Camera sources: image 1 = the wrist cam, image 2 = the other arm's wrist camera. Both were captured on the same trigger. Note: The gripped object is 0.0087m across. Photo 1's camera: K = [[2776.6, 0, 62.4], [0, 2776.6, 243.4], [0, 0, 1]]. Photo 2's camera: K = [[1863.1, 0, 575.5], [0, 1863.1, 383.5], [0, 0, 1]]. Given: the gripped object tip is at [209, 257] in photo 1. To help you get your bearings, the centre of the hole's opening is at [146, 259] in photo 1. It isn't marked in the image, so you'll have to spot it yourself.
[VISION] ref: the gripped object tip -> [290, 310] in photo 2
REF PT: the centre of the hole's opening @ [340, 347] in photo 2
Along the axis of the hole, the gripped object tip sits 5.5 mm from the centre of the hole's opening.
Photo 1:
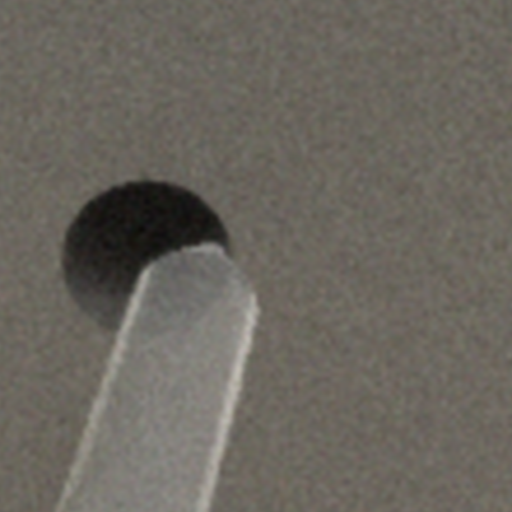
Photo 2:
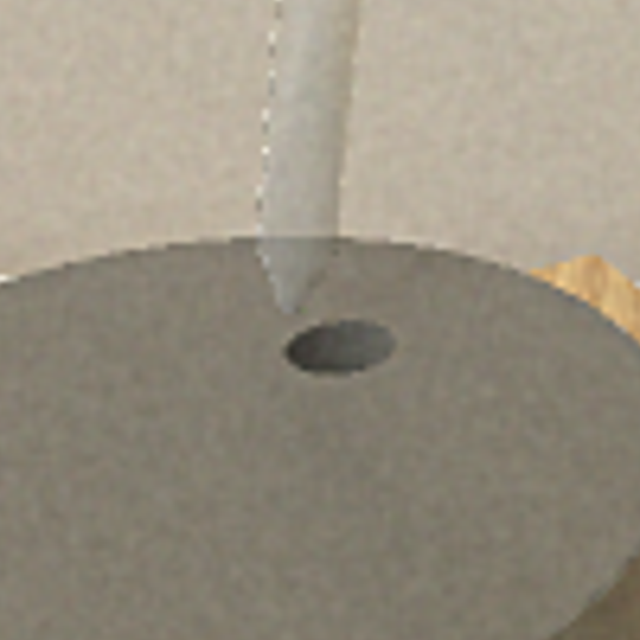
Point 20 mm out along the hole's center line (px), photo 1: [155, 372]
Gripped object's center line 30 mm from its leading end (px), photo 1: [145, 470]
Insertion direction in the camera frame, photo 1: [0.00, -0.37, 0.93]
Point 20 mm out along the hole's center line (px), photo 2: [321, 181]
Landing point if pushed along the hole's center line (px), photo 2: [296, 354]
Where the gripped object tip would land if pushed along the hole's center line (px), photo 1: [206, 228]
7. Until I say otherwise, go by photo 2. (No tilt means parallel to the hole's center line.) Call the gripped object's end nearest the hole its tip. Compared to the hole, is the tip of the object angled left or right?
Left.
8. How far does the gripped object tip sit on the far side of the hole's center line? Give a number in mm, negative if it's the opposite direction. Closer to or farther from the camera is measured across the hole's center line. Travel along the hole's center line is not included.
-0.6
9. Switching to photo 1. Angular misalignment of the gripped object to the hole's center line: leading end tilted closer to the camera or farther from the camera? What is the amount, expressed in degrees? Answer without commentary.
Closer, 3°
